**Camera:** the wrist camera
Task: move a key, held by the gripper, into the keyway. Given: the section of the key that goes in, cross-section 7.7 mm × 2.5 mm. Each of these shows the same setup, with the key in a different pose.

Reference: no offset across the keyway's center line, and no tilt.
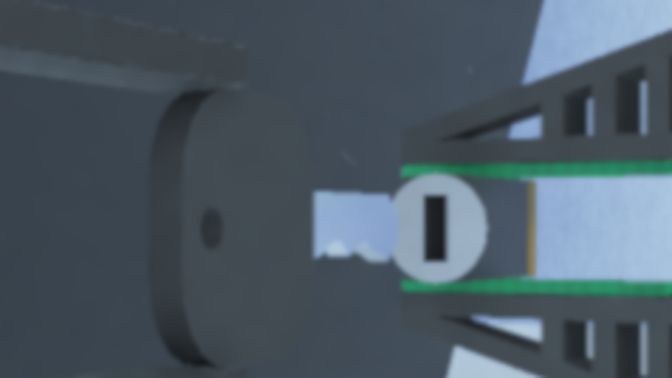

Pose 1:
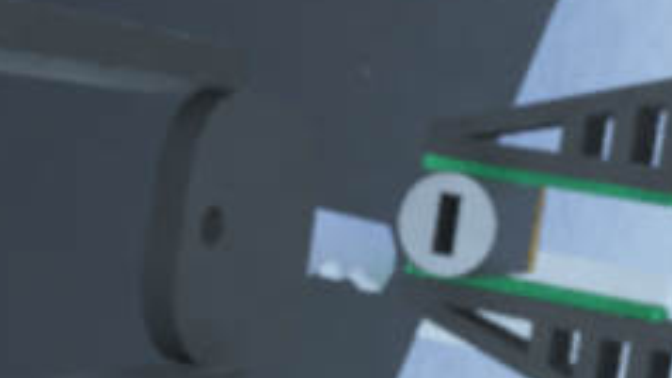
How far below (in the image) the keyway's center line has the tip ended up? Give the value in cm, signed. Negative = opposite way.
0.43

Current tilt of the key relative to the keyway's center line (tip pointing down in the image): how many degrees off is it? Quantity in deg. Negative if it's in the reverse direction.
5

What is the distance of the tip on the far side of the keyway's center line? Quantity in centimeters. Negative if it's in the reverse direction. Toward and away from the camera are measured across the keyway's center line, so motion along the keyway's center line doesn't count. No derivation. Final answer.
-0.22

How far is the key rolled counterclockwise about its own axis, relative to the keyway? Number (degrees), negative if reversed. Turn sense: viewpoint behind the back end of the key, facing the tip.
3

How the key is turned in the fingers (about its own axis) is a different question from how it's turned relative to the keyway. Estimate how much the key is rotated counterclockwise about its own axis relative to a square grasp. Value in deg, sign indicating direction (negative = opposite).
-6

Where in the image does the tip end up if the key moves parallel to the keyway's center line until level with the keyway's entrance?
(463, 256)

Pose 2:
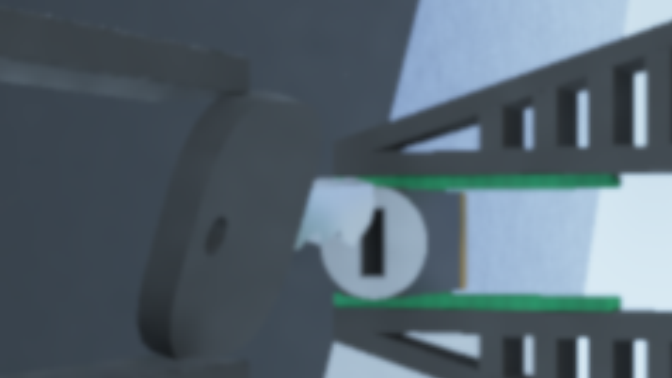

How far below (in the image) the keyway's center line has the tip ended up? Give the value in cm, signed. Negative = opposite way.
-0.37

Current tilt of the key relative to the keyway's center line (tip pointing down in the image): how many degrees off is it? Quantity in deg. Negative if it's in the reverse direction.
-3

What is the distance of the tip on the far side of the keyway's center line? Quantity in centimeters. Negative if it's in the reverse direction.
-0.09

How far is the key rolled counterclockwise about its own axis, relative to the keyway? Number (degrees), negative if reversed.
-19

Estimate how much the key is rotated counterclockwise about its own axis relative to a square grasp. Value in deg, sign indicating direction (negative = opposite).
-19

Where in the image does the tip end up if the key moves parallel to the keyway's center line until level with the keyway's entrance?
(380, 212)

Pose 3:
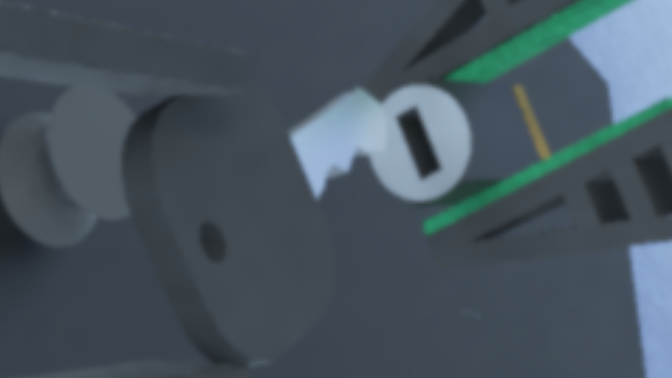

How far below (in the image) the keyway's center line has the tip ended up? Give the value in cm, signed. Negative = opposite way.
-0.30

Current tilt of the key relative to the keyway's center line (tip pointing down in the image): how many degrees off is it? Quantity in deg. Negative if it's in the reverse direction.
-17

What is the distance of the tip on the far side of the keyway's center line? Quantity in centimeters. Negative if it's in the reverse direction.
0.26

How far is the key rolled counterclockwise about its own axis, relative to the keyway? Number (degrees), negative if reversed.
-9

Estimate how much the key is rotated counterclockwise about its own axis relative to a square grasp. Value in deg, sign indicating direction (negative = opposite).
16

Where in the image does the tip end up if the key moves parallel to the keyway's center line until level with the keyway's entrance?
(400, 116)

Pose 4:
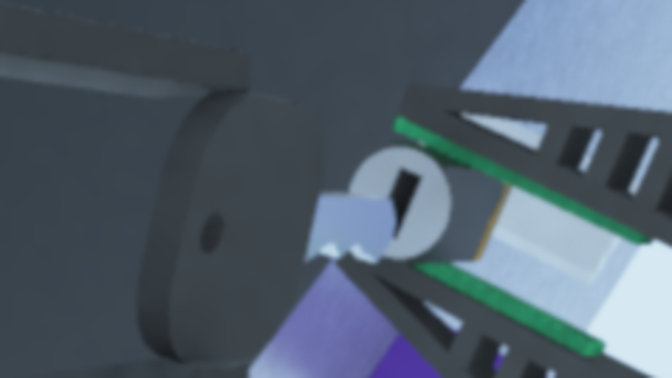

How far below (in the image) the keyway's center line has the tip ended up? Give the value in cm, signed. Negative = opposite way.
0.32

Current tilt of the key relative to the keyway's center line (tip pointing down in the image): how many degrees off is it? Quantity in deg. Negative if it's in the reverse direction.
0

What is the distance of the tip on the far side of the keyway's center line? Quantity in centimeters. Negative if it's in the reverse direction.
-0.24

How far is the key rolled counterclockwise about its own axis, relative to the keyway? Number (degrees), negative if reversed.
10

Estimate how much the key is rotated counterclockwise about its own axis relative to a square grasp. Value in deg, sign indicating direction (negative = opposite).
-14

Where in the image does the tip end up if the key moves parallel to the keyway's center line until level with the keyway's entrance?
(416, 228)
